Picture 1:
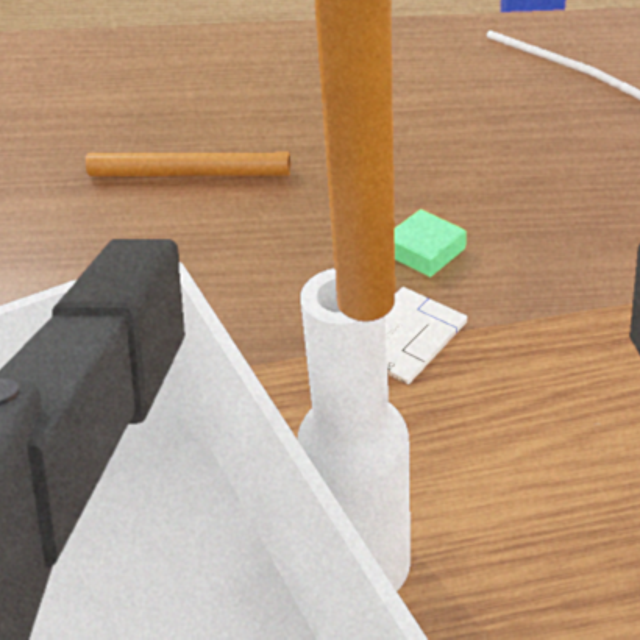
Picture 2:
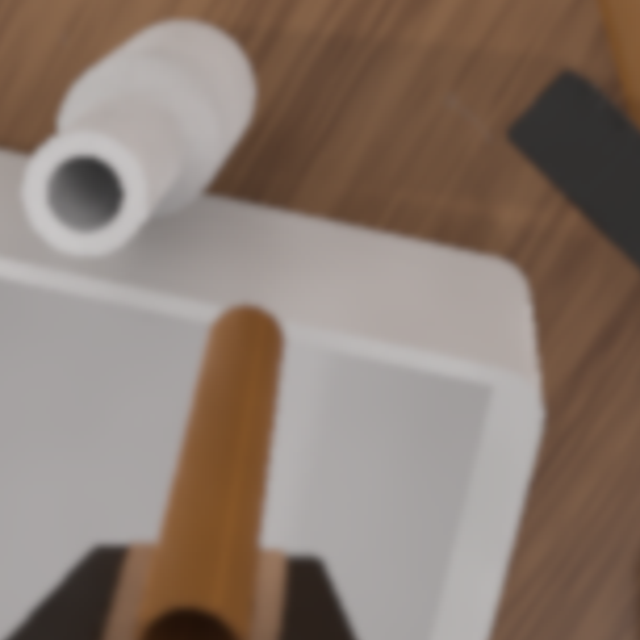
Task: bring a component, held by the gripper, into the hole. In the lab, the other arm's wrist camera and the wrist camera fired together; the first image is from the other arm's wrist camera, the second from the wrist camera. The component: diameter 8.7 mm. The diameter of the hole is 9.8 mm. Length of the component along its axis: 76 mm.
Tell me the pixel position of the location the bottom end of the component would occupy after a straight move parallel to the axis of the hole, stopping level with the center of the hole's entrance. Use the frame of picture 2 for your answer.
(264, 296)

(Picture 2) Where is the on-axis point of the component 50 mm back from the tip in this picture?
(213, 518)

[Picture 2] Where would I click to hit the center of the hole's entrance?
(84, 194)

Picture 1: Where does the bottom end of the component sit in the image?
(366, 300)

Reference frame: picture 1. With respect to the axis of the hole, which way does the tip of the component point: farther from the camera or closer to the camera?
farther

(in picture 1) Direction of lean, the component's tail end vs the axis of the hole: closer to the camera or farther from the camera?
closer

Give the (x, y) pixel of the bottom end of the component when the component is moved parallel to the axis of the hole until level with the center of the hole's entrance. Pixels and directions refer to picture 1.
(370, 394)

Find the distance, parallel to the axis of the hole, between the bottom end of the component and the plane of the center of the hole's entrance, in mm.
20 mm

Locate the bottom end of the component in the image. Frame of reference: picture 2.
(246, 341)

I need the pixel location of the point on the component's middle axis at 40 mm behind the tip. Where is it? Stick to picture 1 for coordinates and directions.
(355, 63)

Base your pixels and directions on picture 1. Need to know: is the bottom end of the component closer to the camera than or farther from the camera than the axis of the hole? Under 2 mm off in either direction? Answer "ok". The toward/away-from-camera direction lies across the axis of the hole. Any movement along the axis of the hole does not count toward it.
closer

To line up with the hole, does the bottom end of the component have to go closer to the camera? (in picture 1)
no

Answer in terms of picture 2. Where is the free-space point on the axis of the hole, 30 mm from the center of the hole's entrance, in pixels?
(32, 249)

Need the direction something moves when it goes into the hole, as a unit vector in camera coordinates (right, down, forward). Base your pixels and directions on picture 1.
[0.02, 0.78, 0.62]

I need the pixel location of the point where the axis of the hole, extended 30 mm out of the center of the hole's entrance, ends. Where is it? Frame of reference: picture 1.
(333, 155)

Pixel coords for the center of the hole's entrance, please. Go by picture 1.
(342, 294)
